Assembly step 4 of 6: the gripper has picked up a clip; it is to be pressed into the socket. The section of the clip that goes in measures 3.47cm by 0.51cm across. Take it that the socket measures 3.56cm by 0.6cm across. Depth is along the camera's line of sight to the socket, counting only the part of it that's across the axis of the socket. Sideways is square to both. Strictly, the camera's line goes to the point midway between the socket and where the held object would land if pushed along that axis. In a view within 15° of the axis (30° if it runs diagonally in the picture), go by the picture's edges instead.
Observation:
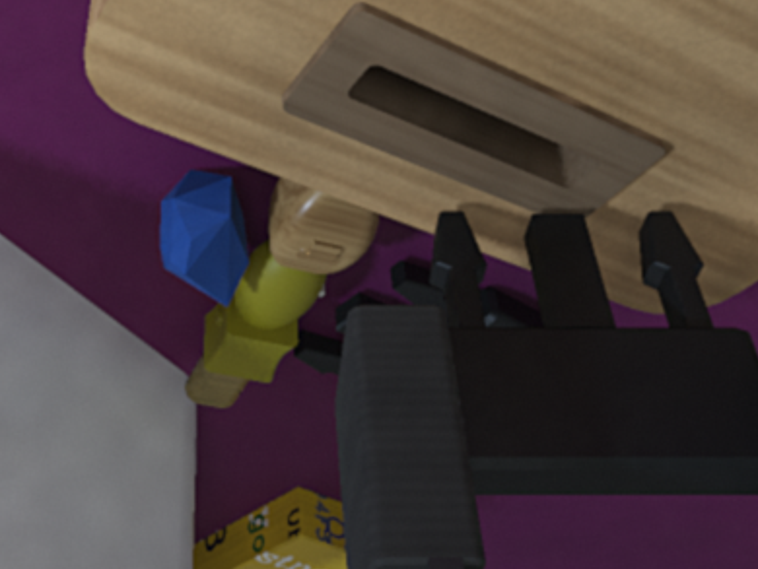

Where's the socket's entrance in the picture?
(478,130)
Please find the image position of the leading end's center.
(552,223)
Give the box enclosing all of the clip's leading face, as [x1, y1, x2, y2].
[433, 210, 674, 235]
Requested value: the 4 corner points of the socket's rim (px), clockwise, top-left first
(372,62), (603,163), (570,190), (343,95)
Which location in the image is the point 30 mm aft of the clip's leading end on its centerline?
(603,420)
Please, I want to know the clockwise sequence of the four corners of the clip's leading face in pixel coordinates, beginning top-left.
(439,210), (674,210), (662,235), (433,235)
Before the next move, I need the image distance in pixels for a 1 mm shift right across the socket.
8.3
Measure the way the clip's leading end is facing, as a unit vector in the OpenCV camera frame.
[0.00, -0.76, 0.65]
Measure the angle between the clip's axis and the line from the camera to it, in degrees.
52°
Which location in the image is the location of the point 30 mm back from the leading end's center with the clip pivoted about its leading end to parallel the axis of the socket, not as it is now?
(603,420)
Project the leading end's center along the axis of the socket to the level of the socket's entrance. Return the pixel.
(550,216)
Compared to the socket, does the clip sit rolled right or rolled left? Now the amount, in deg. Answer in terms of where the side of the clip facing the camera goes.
Left, 28°
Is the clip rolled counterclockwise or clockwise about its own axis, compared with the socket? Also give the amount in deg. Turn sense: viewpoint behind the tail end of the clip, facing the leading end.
Counterclockwise, 28°
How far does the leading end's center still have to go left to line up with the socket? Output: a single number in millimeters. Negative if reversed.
6
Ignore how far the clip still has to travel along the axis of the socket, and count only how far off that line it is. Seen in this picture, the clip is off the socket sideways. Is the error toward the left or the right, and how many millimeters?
Toward the right, 6 mm
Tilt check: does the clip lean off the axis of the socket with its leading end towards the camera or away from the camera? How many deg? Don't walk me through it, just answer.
0°
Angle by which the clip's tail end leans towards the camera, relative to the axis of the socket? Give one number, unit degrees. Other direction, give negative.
0
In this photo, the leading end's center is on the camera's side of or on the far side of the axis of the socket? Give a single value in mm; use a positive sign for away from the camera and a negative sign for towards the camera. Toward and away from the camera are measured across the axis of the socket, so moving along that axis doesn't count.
20
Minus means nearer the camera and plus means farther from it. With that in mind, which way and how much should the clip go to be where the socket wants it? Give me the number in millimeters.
-20 mm
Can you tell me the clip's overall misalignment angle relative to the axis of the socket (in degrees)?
0°
